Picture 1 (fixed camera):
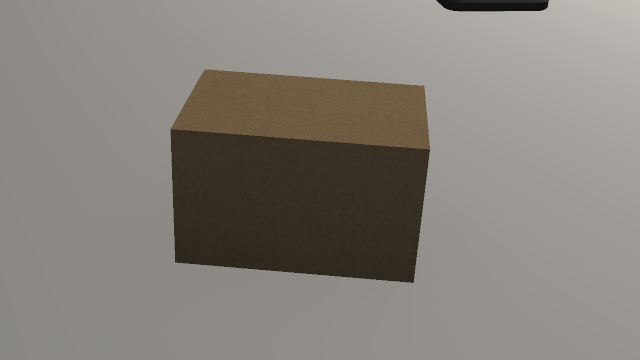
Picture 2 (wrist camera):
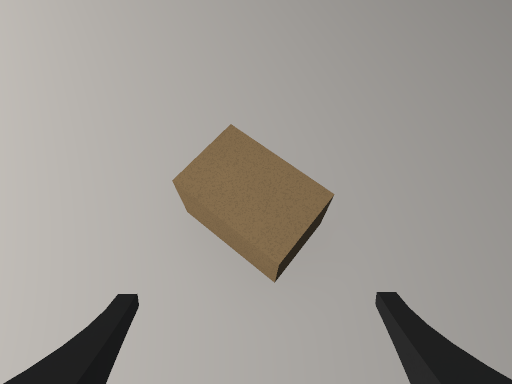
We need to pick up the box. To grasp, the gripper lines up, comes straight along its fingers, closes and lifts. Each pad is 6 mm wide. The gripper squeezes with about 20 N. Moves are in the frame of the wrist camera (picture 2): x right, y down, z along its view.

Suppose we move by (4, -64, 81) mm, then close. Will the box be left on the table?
Yes

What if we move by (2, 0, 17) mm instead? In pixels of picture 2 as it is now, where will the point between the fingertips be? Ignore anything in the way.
(262, 285)

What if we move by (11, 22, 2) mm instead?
(286, 358)
